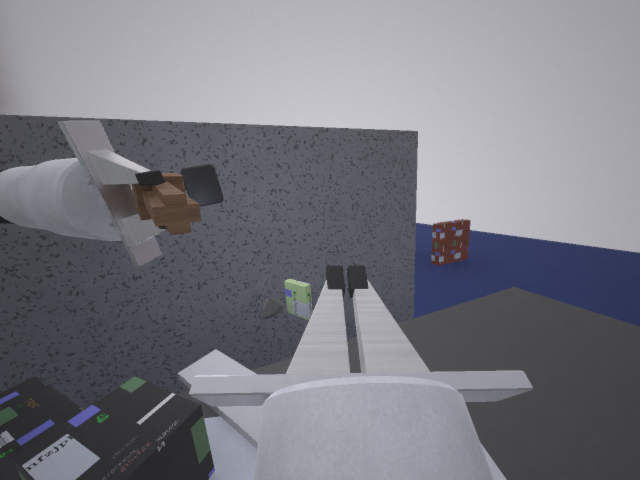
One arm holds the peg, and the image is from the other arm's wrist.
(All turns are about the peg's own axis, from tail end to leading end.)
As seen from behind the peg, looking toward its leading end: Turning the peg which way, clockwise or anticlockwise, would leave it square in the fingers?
clockwise
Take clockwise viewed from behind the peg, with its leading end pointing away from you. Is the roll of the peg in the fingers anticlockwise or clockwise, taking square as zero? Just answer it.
anticlockwise
